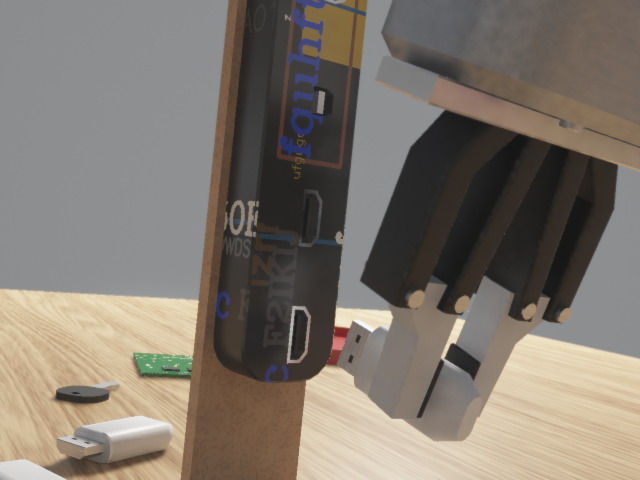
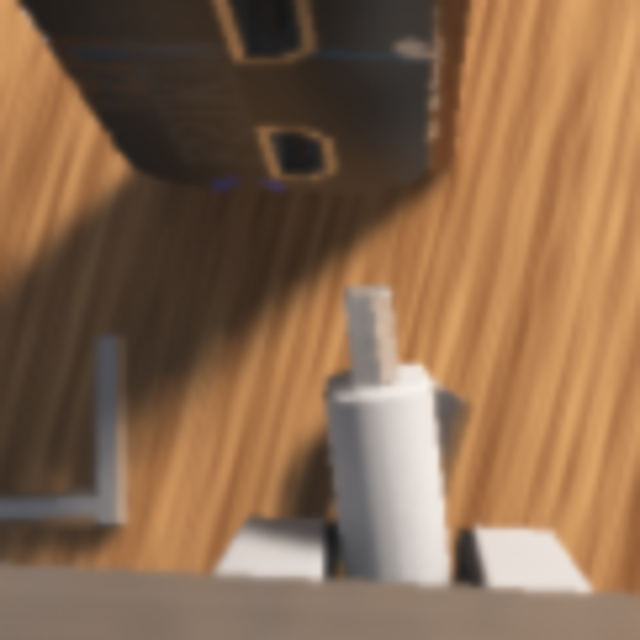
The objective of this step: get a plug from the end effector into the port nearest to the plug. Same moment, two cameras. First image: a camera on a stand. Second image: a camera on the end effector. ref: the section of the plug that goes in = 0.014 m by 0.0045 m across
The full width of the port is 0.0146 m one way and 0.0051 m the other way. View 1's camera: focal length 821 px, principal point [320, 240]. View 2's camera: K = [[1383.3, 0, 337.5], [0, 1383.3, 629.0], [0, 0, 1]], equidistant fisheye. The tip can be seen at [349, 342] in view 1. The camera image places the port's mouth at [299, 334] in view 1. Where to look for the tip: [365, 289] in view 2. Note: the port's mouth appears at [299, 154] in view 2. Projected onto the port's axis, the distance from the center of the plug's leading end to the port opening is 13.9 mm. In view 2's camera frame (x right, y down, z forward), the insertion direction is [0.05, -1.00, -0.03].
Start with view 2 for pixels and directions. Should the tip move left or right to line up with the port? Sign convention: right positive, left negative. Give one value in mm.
-7.3

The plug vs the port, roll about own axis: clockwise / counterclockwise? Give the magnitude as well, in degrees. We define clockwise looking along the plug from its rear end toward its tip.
clockwise, 2°

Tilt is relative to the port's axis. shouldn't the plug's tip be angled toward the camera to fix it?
no

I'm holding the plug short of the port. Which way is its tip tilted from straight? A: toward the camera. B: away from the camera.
A

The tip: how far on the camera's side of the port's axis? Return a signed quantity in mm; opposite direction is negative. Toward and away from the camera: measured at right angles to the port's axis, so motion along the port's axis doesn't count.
0.6

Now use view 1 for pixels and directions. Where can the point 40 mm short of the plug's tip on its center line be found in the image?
[458, 412]

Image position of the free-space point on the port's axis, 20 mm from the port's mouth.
[342, 346]

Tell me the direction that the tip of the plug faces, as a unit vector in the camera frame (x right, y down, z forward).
[-0.66, -0.36, 0.66]

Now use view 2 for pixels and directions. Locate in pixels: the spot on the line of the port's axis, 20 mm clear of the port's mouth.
[288, 346]

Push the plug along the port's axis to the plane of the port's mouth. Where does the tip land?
[372, 156]

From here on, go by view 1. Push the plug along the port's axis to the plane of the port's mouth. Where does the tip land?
[319, 334]
